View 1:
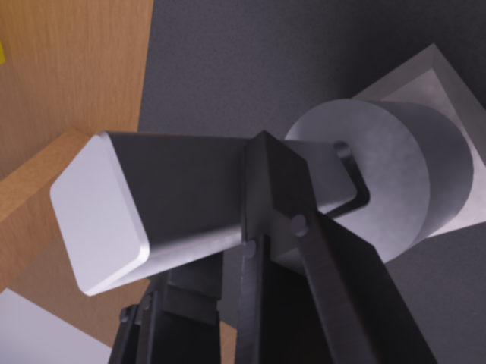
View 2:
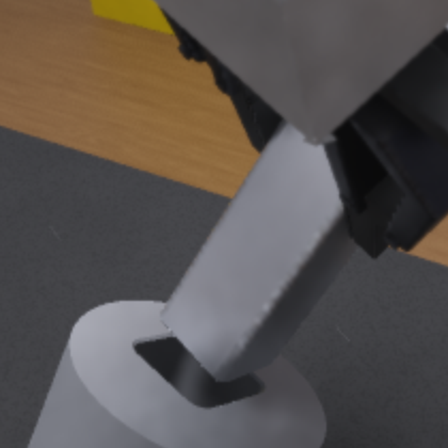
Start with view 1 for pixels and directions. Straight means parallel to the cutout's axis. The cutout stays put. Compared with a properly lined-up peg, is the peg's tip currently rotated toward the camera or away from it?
The tip is rotated 10° away from the camera.

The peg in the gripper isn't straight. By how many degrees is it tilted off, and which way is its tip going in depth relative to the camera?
10°, tip away from the camera

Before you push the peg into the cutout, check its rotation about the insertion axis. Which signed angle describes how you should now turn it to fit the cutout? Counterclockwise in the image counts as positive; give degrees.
-4°

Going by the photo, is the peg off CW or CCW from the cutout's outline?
It's off 4° CCW.

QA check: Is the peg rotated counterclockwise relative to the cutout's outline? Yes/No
Yes

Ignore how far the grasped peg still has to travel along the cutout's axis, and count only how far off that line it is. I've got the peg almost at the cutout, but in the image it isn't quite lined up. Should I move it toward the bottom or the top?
bottom

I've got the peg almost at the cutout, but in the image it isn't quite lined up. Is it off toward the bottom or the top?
top

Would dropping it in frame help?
Yes

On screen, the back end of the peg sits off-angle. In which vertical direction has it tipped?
Up

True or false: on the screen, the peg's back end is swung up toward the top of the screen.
True

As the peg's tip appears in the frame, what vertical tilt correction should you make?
Tip tilted up
